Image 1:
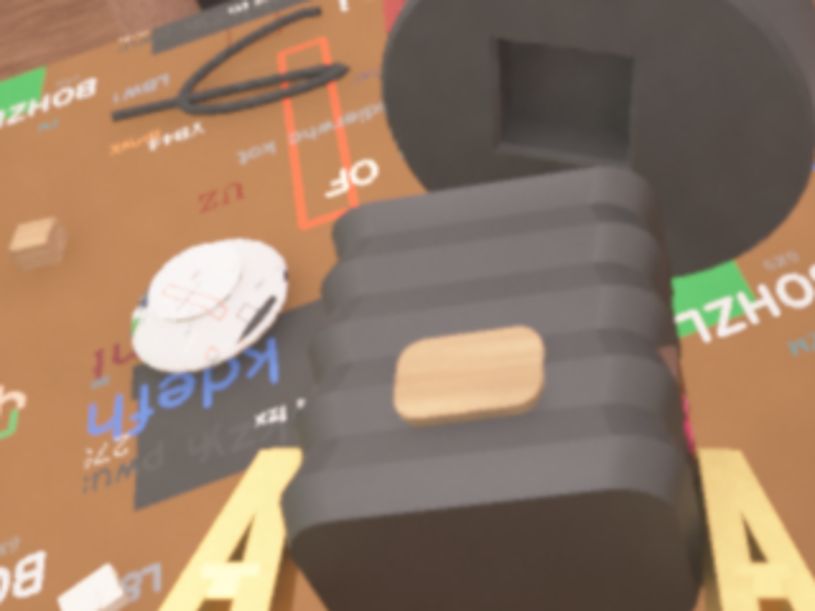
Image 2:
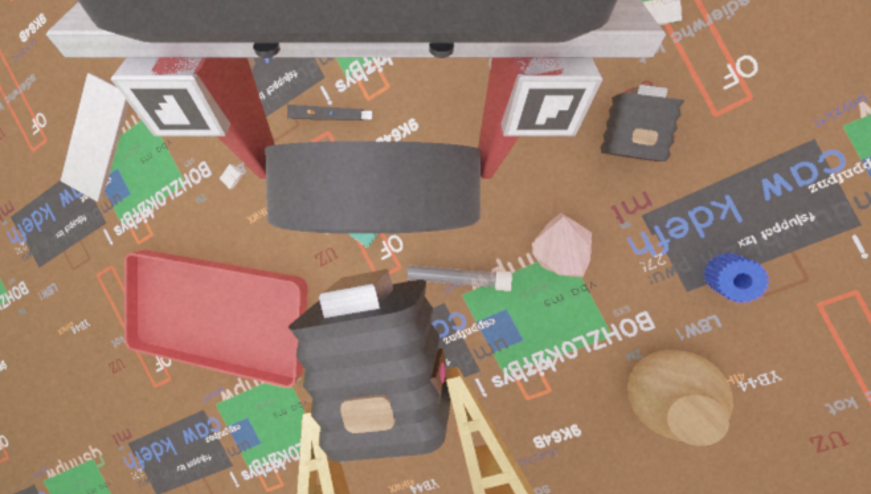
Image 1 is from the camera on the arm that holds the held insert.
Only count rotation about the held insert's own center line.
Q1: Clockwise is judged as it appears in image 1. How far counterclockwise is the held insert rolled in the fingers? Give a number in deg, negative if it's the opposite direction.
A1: 12
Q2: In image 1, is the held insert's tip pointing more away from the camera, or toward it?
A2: Away
